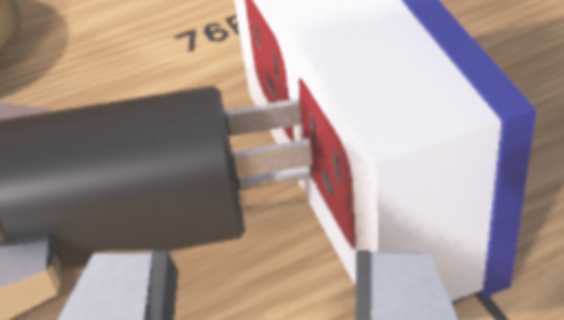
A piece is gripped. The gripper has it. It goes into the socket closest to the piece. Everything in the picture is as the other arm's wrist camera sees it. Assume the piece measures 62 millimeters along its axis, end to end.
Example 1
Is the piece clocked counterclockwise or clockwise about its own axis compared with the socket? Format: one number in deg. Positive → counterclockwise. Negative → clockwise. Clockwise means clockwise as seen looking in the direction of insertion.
0

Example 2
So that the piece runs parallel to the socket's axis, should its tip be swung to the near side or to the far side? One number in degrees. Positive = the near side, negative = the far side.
-8

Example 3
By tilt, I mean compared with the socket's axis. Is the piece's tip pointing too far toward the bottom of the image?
Yes
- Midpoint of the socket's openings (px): (326, 164)
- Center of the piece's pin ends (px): (308, 148)
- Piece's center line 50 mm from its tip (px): (71, 189)
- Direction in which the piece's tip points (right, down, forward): [0.98, -0.17, 0.12]
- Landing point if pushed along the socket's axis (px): (318, 145)
